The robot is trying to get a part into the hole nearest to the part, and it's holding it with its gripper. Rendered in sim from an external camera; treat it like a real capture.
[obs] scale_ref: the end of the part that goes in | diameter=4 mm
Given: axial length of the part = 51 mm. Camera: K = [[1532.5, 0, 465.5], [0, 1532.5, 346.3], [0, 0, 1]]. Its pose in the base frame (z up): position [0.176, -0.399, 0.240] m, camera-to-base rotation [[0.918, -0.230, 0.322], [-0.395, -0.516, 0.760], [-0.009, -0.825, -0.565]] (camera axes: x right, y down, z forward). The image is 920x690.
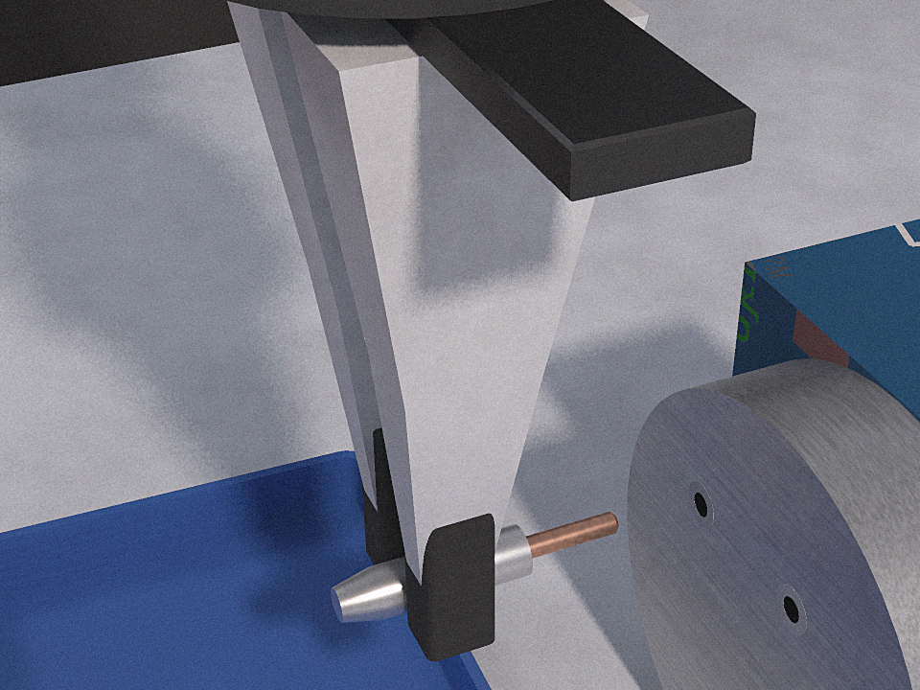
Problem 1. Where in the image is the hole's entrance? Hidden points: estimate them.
(700,504)
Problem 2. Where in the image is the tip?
(614,521)
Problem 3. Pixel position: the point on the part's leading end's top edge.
(612,513)
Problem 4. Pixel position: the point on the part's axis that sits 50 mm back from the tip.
(345,602)
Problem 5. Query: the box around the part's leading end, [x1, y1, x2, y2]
[611, 513, 618, 529]
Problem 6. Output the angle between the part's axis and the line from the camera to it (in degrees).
68 deg
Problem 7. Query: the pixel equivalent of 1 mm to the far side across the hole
2.5
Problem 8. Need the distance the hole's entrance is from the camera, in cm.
27.6 cm
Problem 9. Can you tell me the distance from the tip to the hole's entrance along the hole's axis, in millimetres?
16 mm
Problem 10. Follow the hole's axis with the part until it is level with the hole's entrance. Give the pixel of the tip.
(694,497)
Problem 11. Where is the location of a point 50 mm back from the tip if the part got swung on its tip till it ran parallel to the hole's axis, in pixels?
(345,602)
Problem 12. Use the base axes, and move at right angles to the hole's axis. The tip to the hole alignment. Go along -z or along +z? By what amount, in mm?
0 mm
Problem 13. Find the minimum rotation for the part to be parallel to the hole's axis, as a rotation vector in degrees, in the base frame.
[0, 0, 0]
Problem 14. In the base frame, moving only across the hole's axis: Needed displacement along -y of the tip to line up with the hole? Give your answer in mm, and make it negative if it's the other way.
2
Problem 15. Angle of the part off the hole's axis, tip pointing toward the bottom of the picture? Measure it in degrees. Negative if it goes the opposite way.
0
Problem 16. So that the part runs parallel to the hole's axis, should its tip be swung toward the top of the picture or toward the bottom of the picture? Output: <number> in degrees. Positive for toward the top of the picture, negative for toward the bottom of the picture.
0
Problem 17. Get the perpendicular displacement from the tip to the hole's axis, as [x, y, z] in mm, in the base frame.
[0.0, -2.4, 0.2]
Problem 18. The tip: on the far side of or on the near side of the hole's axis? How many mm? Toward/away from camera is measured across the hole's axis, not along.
Far side, 2 mm
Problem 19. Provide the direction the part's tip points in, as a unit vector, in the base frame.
[1.00, 0.00, 0.00]
